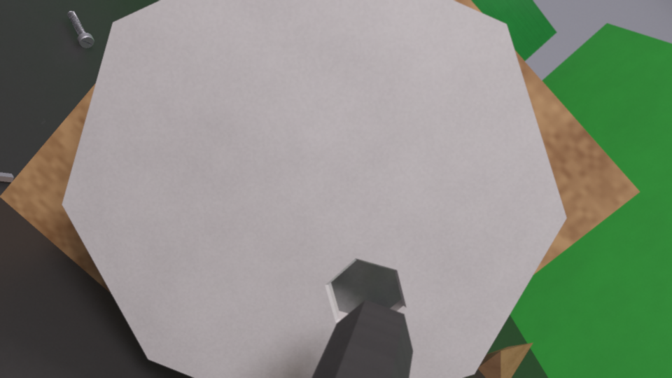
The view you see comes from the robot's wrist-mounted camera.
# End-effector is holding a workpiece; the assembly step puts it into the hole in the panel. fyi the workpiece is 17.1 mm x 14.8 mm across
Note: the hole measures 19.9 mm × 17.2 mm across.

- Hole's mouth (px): [365, 296]
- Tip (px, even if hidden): [374, 335]
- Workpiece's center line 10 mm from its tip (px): [367, 360]
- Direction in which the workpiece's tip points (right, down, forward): [0.22, -0.23, 0.95]
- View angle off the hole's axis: 27°
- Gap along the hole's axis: 22.3 mm
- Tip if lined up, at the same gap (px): [364, 344]
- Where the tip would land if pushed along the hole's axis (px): [374, 288]
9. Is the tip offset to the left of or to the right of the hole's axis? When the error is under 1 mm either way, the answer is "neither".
Right
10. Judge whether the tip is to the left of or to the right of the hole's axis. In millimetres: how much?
Right, 2.2 mm
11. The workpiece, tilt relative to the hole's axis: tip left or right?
Right
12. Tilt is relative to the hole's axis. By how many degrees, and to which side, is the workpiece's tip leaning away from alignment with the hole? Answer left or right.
8 degrees, right
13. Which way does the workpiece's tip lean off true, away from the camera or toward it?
Away
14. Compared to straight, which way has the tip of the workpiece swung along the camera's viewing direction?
Away from the camera
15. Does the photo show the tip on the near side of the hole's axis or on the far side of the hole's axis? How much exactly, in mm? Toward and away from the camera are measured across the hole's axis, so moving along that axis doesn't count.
Near side, 2.2 mm
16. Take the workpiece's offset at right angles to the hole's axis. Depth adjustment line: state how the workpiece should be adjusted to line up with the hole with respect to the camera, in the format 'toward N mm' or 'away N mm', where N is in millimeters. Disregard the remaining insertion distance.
away 2.2 mm
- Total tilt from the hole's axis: 9°
